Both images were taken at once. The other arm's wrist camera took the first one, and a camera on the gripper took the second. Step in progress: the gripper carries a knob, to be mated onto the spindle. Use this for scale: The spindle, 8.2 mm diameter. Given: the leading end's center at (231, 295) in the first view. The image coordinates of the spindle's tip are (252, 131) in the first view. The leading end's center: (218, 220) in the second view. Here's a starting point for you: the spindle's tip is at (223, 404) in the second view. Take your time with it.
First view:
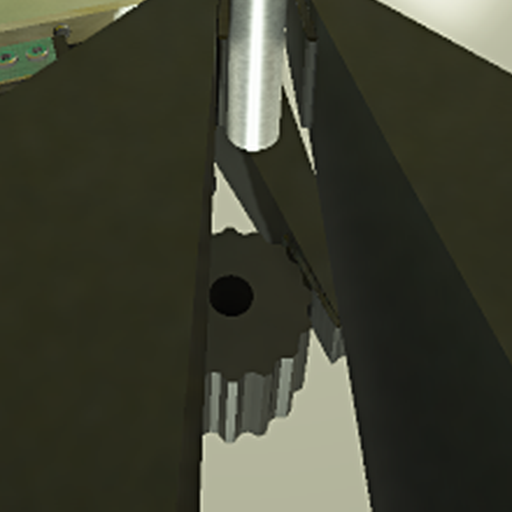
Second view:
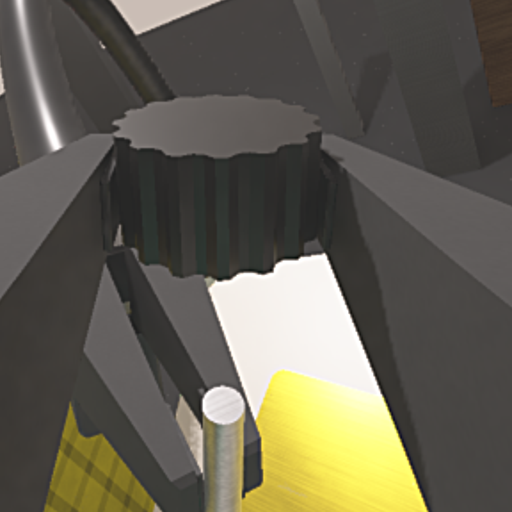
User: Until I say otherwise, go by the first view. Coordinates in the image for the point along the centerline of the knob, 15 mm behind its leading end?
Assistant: (228, 346)
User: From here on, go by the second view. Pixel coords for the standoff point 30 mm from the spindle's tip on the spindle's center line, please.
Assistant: (224, 270)
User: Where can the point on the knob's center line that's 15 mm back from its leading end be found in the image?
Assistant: (216, 132)
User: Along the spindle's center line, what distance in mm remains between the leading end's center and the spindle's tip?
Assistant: 42 mm
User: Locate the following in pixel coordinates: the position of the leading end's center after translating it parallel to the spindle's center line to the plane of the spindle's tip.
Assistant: (217, 421)
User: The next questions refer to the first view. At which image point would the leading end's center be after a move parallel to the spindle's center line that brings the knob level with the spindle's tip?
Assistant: (235, 119)
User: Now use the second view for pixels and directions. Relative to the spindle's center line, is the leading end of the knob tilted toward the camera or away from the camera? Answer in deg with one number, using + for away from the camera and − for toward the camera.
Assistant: 0
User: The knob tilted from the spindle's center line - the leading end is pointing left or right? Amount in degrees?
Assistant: right, 1°
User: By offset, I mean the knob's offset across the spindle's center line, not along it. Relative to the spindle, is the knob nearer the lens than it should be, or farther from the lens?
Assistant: Nearer
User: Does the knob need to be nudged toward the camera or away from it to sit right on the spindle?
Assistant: Away from it
